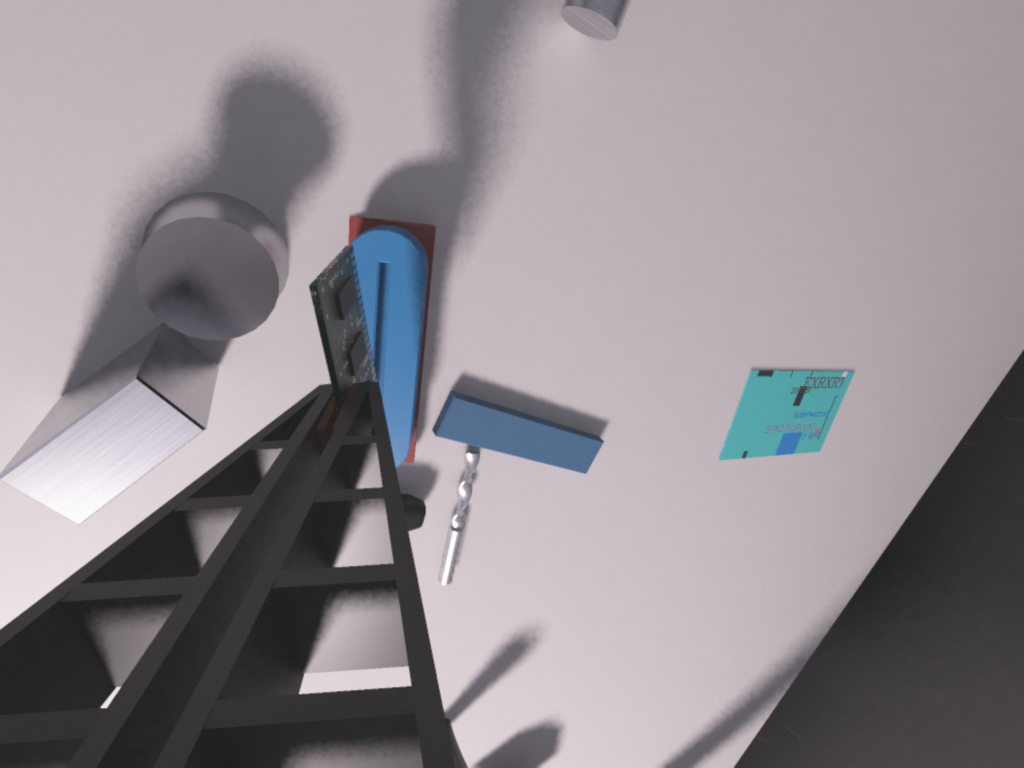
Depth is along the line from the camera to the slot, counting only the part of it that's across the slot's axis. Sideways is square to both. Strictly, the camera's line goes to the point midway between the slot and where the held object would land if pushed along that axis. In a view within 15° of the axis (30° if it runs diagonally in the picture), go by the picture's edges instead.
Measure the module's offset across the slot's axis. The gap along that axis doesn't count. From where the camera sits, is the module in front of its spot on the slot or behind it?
in front
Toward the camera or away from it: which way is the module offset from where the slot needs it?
Toward
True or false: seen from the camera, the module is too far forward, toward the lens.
True
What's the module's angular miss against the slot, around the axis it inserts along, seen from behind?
11 degrees counterclockwise
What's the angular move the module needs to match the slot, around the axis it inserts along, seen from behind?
11 degrees clockwise
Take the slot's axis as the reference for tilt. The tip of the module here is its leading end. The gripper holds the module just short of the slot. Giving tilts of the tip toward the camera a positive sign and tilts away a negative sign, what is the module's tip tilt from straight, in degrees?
+6°
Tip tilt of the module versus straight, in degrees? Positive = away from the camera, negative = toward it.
-6°
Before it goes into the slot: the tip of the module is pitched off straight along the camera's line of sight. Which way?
Toward the lens
